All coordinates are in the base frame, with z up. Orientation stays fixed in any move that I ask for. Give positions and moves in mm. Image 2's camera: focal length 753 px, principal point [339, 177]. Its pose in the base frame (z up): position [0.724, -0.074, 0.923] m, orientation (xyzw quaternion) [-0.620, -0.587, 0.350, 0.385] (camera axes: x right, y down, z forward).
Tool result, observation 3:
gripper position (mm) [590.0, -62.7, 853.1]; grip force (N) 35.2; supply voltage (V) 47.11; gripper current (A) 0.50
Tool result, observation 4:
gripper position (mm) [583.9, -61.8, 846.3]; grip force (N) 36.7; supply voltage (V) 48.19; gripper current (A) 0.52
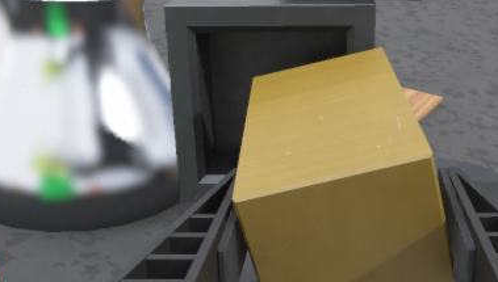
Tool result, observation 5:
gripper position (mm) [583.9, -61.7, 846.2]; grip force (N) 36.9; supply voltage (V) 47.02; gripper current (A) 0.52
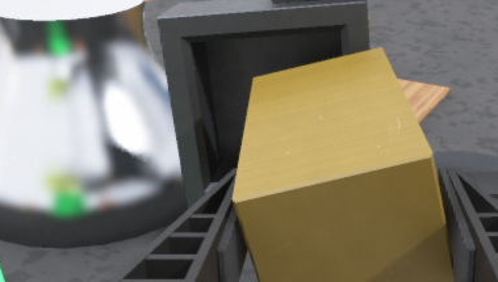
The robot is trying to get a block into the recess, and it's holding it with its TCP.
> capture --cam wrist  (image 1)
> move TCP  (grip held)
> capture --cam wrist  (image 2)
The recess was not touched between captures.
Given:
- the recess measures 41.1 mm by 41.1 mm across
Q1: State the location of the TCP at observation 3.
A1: [590.0, -62.7, 853.1]
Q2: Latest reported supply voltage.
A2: 47.02 V
